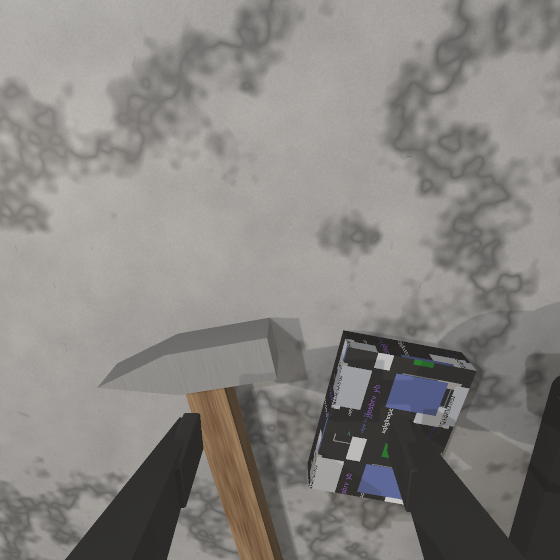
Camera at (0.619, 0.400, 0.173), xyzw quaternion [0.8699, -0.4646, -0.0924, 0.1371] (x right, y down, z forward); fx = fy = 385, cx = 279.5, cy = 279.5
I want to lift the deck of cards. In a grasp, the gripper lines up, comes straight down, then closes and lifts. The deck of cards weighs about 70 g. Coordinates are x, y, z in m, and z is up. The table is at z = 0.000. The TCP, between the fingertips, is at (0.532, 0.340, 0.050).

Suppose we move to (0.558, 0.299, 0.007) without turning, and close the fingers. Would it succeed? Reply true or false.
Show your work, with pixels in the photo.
Open fingertips: (318, 374) and (467, 375)
Their height above the table: 0.007 m
Way in: clear.
The fingers overlap it by 0.010 m from their tips.
Width at the pads: 0.063 m
Once gripped, the pads press on it about 10° from head-on.
Weight: about 70 g
Center of mass: (383, 421), 0.027 m horizontally from the middle of where it's gripped
The pads can hold that.
Answer: true

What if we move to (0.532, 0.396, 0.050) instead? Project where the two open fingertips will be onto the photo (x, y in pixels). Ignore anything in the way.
(71, 360) and (266, 361)

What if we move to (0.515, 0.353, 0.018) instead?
(176, 395) and (328, 397)

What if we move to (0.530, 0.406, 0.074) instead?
(0, 388) and (233, 389)

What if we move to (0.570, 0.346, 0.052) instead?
(237, 357) and (444, 358)

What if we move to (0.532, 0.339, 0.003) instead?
(225, 369) and (369, 370)

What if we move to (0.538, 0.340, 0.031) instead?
(218, 391) and (386, 393)

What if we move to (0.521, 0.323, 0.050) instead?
(224, 468) and (403, 471)

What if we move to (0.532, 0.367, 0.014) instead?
(168, 351) and (324, 352)
